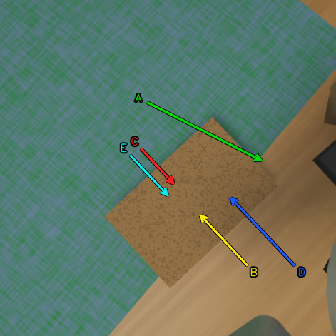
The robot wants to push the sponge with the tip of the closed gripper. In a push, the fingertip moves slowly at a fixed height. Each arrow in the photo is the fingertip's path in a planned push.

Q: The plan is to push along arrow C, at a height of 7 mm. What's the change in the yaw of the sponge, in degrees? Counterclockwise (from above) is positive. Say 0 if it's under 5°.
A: 0
